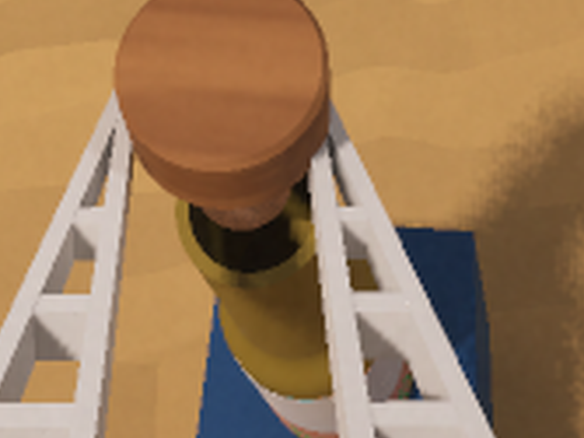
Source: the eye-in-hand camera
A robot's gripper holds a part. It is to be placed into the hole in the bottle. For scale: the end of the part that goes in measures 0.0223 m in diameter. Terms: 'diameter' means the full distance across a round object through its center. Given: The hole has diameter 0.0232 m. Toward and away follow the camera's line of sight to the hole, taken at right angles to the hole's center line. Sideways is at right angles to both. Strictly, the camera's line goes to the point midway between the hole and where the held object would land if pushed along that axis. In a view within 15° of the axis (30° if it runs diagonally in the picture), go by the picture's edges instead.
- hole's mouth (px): (252, 202)
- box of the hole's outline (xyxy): [188, 137, 317, 272]
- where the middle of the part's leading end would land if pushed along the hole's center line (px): (251, 195)
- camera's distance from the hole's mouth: 19.6 cm
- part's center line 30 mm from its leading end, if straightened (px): (199, 96)
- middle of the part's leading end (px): (242, 177)
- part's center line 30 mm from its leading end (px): (226, 93)
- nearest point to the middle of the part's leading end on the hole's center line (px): (242, 184)
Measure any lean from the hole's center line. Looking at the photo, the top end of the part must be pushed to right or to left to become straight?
left
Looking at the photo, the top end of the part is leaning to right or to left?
right
